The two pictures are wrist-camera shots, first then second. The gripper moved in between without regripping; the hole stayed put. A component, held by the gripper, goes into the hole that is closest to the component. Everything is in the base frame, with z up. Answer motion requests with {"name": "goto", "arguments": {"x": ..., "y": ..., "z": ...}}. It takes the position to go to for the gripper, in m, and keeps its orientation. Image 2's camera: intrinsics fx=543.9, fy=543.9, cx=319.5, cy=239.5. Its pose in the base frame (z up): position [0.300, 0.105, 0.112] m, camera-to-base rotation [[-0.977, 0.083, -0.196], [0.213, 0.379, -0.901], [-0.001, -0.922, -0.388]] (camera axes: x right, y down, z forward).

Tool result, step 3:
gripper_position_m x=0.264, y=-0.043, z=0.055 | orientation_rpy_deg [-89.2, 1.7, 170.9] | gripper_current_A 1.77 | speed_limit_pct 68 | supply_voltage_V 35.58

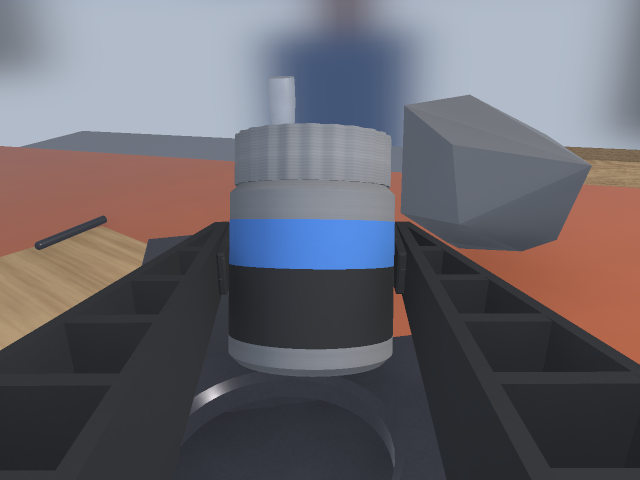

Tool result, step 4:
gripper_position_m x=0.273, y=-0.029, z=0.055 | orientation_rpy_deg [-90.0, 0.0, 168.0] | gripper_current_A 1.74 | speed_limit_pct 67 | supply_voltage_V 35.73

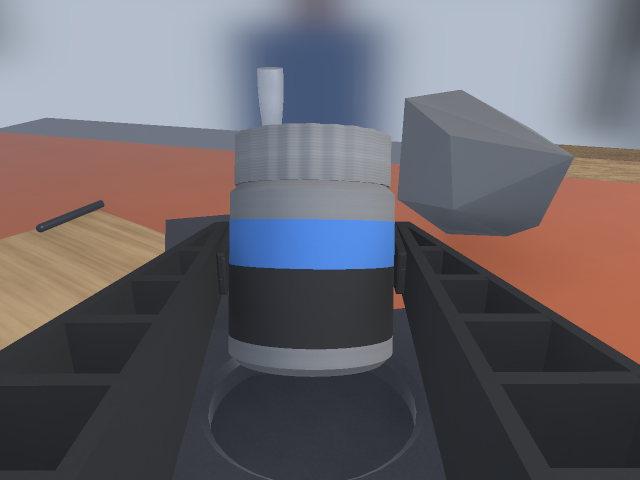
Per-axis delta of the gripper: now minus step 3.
x=0.009, y=0.014, z=0.000

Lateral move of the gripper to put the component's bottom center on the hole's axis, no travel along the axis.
{"name": "goto", "arguments": {"x": 0.274, "y": -0.023, "z": 0.055}}

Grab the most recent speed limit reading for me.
67%

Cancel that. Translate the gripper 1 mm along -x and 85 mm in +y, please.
{"name": "goto", "arguments": {"x": 0.272, "y": 0.056, "z": 0.055}}
